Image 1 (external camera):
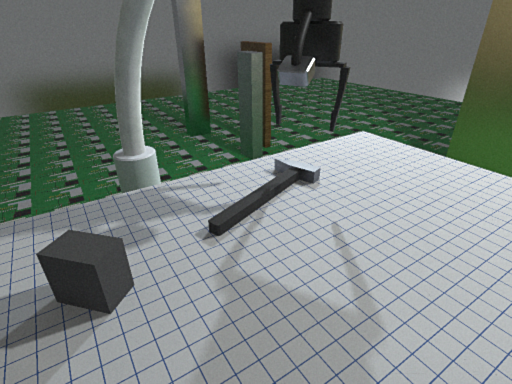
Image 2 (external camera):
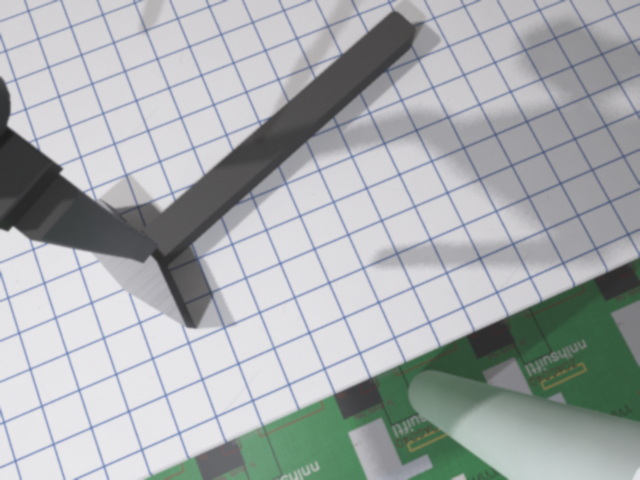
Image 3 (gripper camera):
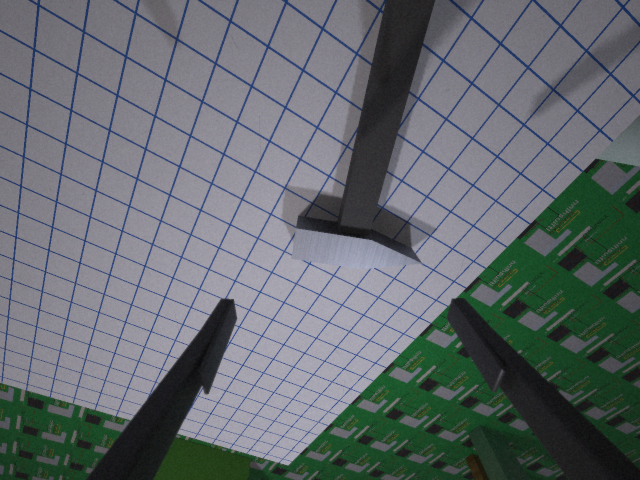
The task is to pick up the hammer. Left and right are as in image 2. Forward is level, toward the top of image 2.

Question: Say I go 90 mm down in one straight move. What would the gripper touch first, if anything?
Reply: Nothing
